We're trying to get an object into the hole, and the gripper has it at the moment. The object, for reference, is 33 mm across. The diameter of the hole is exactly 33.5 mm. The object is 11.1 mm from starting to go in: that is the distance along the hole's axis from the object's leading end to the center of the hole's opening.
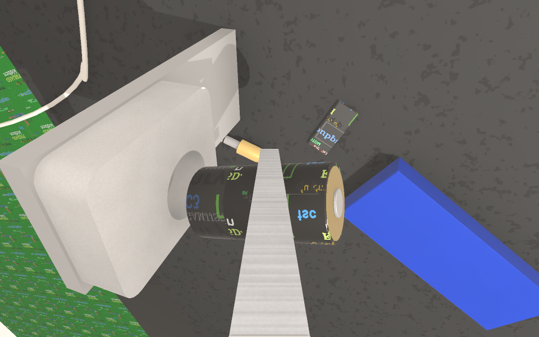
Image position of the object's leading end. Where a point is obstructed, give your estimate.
(207, 201)
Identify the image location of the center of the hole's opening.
(187, 185)
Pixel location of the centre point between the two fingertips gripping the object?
(269, 192)
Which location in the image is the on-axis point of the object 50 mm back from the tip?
(309, 202)
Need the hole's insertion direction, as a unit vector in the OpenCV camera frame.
[-0.94, -0.21, 0.27]
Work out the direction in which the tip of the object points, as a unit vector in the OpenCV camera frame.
[-0.91, 0.03, 0.41]
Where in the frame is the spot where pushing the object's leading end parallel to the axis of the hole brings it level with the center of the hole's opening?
(186, 196)
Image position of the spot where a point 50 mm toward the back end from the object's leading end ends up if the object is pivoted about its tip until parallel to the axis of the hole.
(311, 229)
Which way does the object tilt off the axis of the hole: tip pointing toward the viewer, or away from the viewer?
Away
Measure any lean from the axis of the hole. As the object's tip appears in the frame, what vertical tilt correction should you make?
Tip tilted up
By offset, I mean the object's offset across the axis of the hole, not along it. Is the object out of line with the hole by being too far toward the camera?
No
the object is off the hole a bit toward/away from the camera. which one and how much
away, 1.7 mm
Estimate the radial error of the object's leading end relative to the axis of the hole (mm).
5.6 mm
